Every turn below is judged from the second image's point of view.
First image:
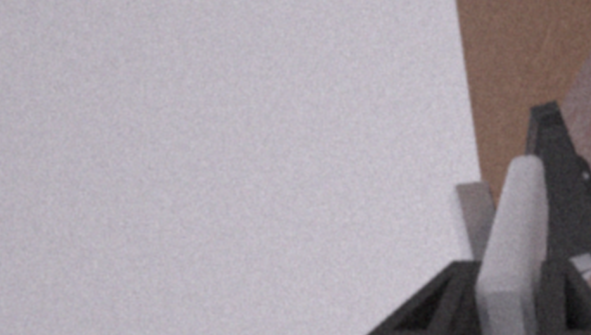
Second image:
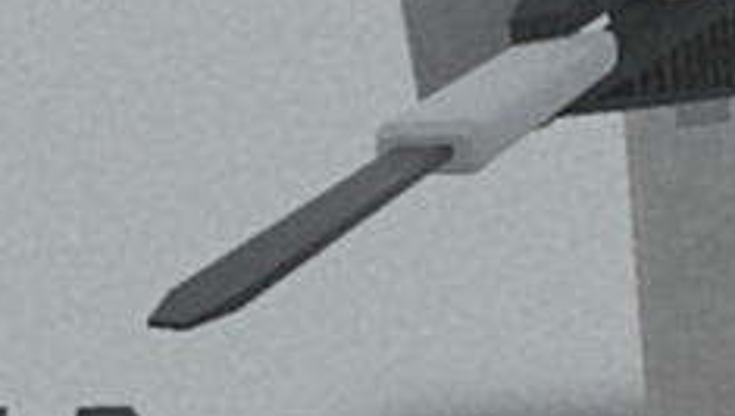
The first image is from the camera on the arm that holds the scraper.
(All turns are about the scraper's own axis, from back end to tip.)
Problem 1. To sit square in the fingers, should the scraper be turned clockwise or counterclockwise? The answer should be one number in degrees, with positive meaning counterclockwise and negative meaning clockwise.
6
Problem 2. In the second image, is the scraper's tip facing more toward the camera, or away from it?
toward
